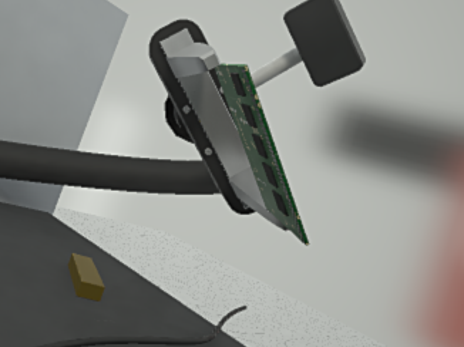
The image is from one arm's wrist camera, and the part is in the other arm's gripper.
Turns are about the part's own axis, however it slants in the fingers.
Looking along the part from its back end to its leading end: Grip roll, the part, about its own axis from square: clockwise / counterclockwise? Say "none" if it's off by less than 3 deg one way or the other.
Counterclockwise
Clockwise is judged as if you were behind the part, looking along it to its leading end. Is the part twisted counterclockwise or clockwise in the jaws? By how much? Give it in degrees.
5 deg counterclockwise
